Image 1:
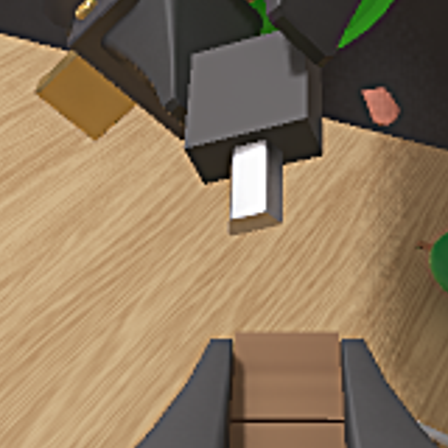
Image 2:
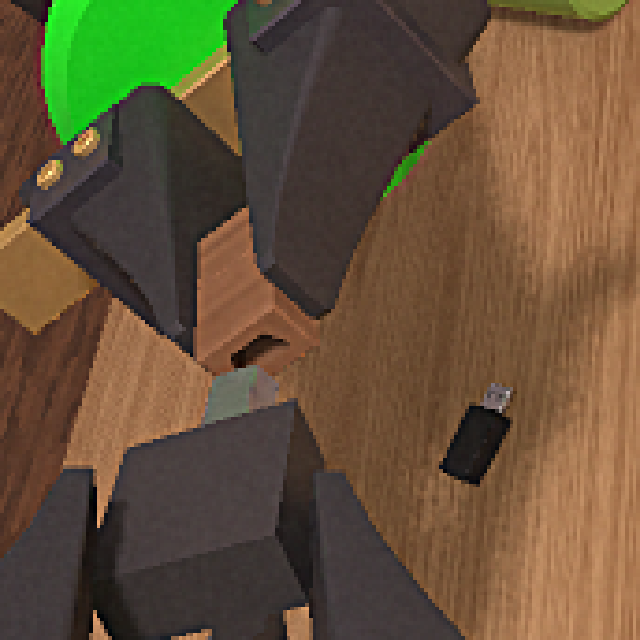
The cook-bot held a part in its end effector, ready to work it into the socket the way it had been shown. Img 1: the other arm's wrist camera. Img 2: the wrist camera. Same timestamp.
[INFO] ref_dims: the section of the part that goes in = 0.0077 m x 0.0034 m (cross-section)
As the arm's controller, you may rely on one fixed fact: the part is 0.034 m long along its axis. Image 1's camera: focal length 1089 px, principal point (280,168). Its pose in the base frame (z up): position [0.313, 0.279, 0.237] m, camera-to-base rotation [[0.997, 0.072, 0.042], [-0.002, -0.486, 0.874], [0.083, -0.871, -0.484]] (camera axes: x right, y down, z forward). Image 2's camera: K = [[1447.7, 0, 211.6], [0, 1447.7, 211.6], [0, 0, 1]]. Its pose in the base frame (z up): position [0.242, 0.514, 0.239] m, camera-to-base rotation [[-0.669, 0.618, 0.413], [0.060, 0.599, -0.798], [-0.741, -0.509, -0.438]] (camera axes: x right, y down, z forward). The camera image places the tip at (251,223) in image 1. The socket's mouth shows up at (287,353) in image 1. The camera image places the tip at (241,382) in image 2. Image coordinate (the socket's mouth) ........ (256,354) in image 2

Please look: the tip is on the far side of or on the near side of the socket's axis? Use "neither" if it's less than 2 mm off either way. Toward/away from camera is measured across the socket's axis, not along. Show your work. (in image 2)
Image 2: tip at (241,382), socket at (256,354)
Image 1: tip at (251,223), socket at (287,353)
Let g be the gap along the axis, d the offset away from image 2's camera, and s the offset to the right in image 2
s ≈ -1.8 mm
In image 2 it looks 3.0 mm out along the axis: 0.62 g + 0.78 d + 0.01 s = 3.0
In image 1 it looks 17.1 mm out along the axis: 0.7 g - 0.53 d - 0.48 s = 17.1
Solving: g = 16.3 mm, d = -9.1 mm
Answer: near side

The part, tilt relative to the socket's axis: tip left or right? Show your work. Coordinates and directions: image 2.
Tip at (241,382)
30 mm back along its center line: (201,561)
If it were straight, that would be at (241,597)
The difference has a component of 39.7 px left
At about 11.23 px/mm, that's 39.7 / 11.23 = 3.5 mm
Its tail end leans asin(3.5 / 30) = 7° that way, so its tip points right
Answer: right

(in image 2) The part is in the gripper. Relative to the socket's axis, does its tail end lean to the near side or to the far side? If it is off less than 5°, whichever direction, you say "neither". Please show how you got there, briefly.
Tip at (241,382)
30 mm back along its center line: (201,561)
If it were straight, that would be at (241,597)
The difference has a component of 31.9 px to the near side
At about 7.87 px/mm, that's 31.9 / 7.87 = 4.1 mm
Its tail end leans asin(4.1 / 30) = 8° that way, so its tip points to the far side
Answer: near side

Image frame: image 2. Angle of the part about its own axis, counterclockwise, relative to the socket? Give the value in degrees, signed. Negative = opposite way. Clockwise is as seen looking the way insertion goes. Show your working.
Across its tip, its midline runs from (209,392) to (273,372)
Matched to the socket, that would run from (215,400) to (267,363)
So it's rolled about 19° clockwise
Answer: -19
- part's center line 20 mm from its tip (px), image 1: (254,121)
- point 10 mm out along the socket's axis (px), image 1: (287,300)
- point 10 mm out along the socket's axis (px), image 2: (257,409)
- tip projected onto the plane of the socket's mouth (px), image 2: (240,292)
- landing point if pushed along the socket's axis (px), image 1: (248,305)
